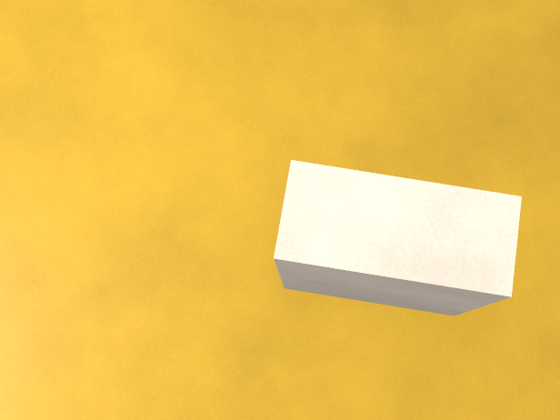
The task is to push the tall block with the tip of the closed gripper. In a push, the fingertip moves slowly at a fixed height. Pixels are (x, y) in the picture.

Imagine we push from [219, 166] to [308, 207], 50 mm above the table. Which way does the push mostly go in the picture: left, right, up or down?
right

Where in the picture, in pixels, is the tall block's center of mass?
[384, 249]

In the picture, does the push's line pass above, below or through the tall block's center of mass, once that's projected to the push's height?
Through it

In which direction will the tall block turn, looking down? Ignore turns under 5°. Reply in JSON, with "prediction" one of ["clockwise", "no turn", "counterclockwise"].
{"prediction": "no turn"}
